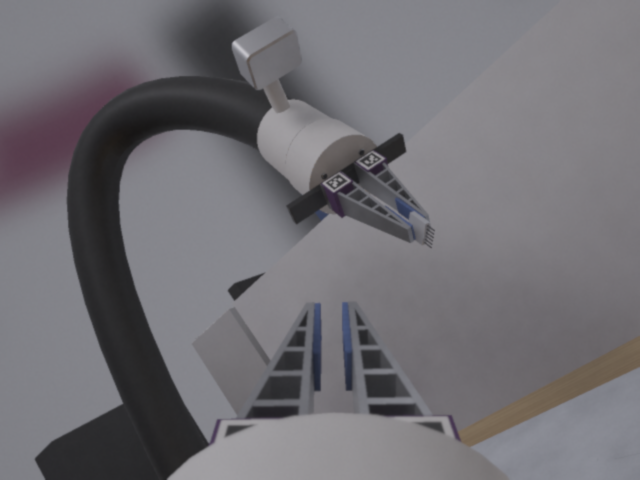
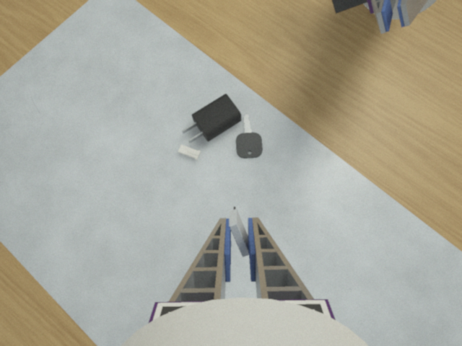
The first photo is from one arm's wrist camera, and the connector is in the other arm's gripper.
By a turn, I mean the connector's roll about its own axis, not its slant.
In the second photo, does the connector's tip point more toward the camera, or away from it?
away

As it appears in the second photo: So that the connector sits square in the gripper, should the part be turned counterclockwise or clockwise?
clockwise

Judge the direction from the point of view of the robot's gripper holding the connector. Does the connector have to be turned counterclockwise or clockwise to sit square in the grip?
clockwise
